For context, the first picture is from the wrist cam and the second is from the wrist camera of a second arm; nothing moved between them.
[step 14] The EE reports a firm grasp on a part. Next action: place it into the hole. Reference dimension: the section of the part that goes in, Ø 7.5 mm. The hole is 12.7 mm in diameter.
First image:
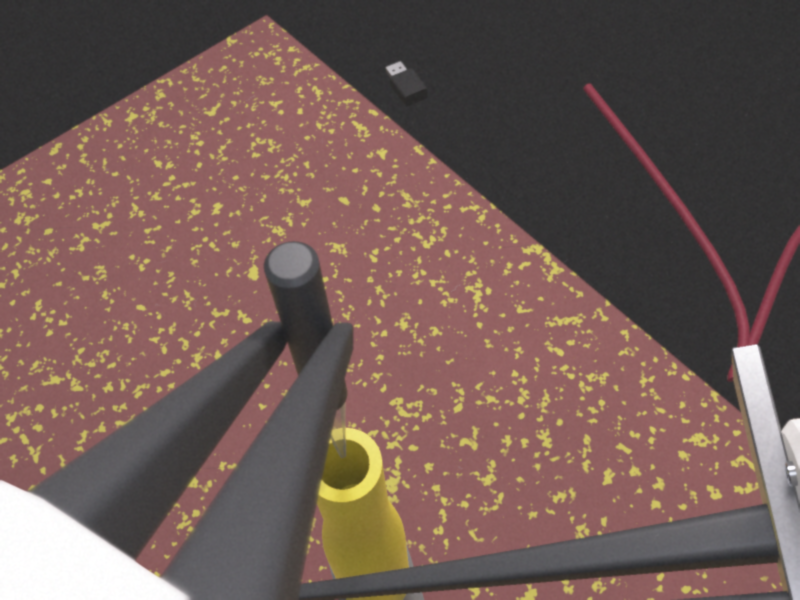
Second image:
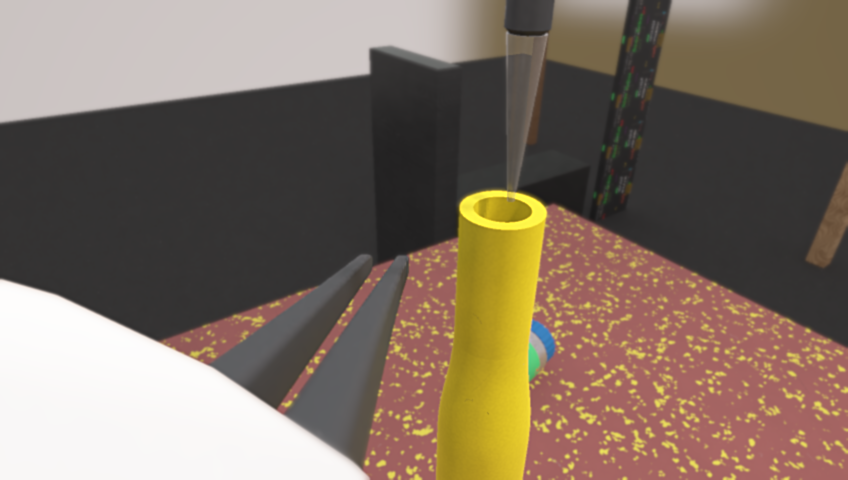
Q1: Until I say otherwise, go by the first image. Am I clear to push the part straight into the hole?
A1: Yes. It's lined up and straight, so slide it straight in.
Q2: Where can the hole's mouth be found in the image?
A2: (343, 464)
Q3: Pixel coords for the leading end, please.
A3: (342, 454)
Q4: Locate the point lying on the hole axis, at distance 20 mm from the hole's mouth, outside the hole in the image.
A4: (334, 432)
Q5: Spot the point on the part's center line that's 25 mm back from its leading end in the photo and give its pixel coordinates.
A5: (331, 413)
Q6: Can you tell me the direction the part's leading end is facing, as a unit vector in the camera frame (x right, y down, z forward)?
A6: [0.05, 0.52, 0.86]
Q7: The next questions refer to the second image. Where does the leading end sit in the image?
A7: (510, 200)
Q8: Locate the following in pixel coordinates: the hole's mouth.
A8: (502, 209)
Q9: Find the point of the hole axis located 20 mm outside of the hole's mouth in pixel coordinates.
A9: (511, 117)
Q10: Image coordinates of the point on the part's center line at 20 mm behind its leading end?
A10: (519, 107)
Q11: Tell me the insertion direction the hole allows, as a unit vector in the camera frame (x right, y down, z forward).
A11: [-0.02, 0.87, 0.50]
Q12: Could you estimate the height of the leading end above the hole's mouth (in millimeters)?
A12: 2.1
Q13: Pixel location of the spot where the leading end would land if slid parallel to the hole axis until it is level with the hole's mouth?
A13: (509, 209)
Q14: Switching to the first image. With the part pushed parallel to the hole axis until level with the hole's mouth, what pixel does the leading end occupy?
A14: (343, 458)
